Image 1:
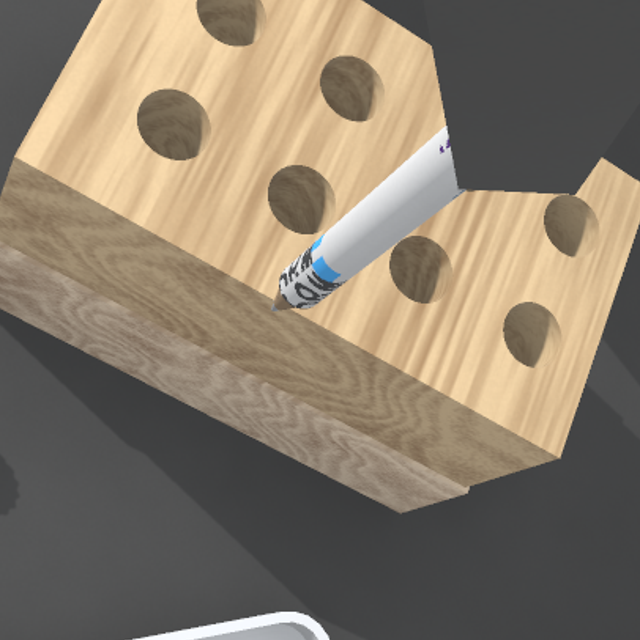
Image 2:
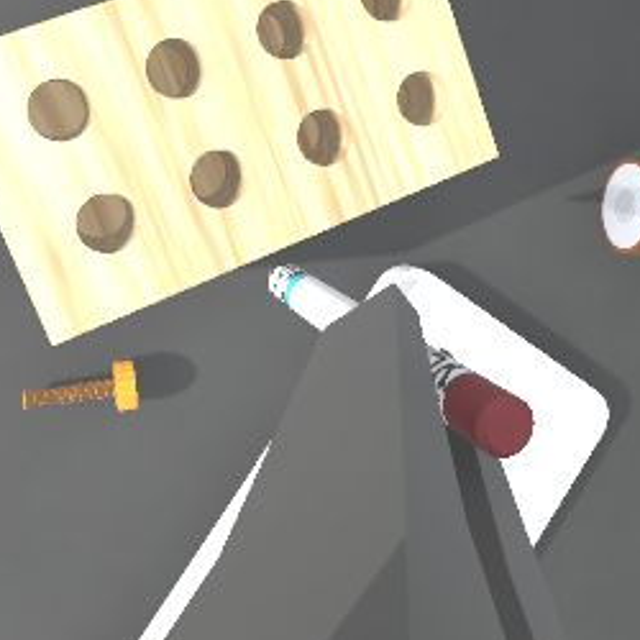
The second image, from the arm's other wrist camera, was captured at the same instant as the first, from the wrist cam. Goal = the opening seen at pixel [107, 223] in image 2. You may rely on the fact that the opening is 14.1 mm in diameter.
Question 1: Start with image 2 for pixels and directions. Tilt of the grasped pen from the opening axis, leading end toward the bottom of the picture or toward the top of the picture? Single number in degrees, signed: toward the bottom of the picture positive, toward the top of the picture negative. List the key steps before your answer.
Leading end at (271, 272)
50 mm back along its center line: (331, 311)
If it were straight, that would be at (330, 311)
The difference has a component of 0.0 px toward the top of the picture
At about 5.09 px/mm, that's 0.0 / 5.09 = 0.0 mm
Its back end leans asin(0.0 / 50) = 0° that way
Final answer: 0
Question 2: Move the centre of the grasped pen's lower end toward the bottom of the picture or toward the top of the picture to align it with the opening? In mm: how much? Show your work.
Leading end at (271, 272), opening at (107, 223)
Gap along the axis ≈ 4.0 mm
Pushed straight in, it lands at (267, 269)
Its miss has a component of 54.1 px toward the bottom of the picture
Scale that way ≈ 4.21 px/mm
Offset = 54.1 / 4.21 = 12.9 mm
Final answer: up, 12.9 mm
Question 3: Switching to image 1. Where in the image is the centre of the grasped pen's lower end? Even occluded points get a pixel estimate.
(273, 309)
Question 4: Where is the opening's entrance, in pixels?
(174, 124)
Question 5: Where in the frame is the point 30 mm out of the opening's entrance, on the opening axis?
(221, 47)
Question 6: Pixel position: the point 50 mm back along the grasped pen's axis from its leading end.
(388, 214)
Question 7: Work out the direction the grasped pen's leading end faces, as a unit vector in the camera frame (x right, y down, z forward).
[-0.41, 0.17, 0.90]
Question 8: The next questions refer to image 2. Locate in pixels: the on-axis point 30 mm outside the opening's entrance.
(119, 239)
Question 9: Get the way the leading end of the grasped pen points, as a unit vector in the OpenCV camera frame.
[-0.36, -0.09, 0.93]
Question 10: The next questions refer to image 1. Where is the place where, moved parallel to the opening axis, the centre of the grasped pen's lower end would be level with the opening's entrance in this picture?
(266, 315)
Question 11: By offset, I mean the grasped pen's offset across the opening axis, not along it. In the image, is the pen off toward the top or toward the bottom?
Bottom
